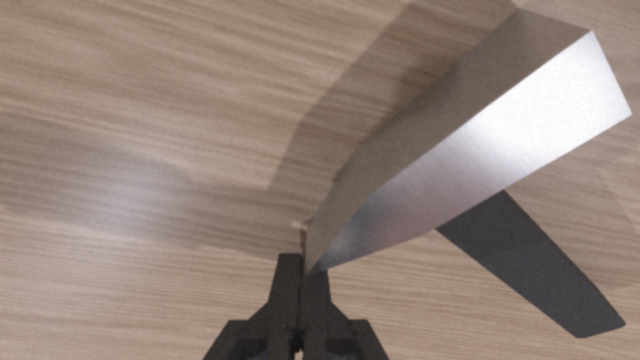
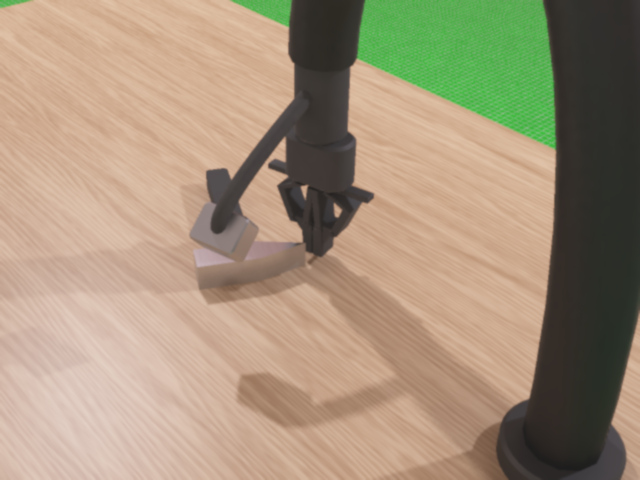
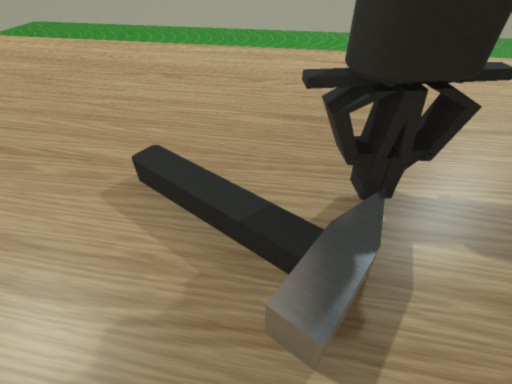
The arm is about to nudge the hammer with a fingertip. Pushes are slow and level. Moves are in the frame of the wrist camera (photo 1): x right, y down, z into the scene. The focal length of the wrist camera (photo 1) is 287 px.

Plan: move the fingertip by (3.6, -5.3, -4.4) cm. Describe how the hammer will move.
It slides, and turns clockwise by about 30° (seen from above).
